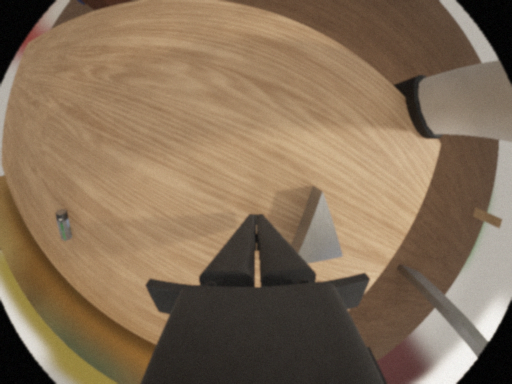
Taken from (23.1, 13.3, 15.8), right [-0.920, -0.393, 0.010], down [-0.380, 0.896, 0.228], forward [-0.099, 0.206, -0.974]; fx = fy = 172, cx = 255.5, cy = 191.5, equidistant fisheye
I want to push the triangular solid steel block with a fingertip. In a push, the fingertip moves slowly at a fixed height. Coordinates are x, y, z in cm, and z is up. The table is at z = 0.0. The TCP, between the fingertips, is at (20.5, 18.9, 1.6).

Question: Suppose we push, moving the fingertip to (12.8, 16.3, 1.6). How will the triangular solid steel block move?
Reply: It slides, and turns clockwise by about 50° (seen from above).
